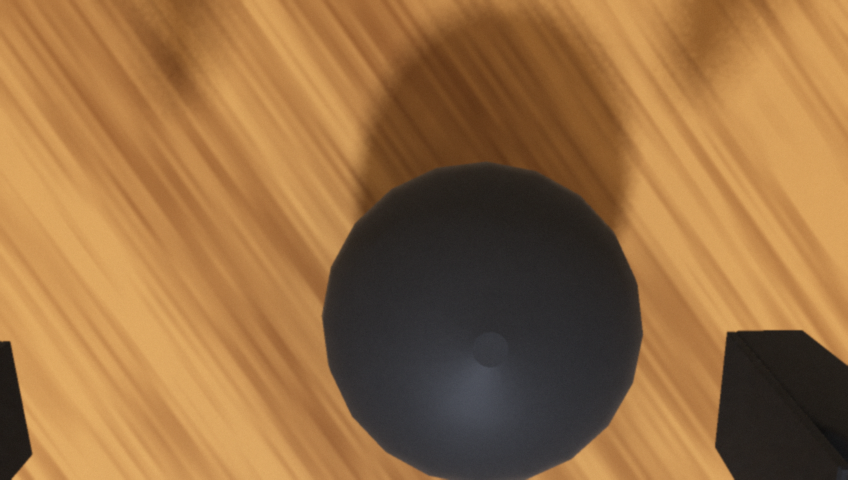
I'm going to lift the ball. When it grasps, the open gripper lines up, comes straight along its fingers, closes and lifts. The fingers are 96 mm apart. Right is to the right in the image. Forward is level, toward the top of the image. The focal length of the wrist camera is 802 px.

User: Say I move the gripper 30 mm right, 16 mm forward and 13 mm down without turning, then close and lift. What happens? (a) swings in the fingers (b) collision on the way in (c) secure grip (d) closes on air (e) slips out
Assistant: e
